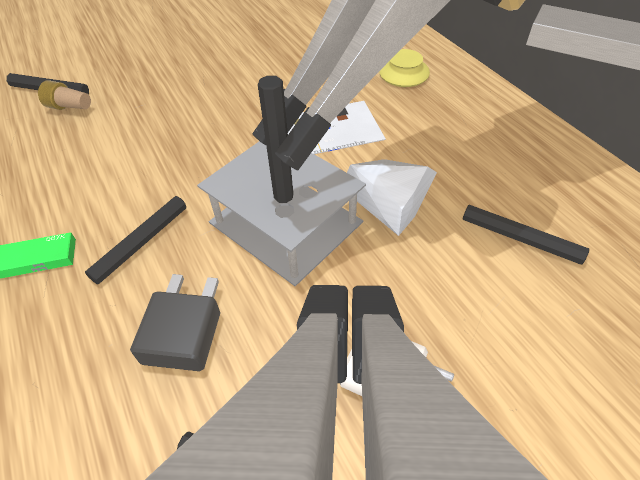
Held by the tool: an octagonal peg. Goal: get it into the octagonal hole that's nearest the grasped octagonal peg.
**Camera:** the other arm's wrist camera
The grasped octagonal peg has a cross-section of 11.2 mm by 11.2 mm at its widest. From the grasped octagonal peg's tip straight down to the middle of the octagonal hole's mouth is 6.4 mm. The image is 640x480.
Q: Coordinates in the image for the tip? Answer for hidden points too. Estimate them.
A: [283, 196]

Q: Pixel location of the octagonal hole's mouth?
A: [284, 210]

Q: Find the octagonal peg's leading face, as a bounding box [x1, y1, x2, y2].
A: [275, 190, 292, 203]

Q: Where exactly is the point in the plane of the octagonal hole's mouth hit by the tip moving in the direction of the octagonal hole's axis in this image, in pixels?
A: [284, 204]

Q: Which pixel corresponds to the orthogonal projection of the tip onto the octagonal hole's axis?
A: [283, 203]

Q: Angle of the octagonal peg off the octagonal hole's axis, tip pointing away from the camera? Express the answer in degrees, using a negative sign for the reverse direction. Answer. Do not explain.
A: 0.0

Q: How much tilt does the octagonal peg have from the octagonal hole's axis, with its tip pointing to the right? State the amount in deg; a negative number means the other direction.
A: 0.0

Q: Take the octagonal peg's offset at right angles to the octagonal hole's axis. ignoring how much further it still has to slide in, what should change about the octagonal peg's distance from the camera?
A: make it closer
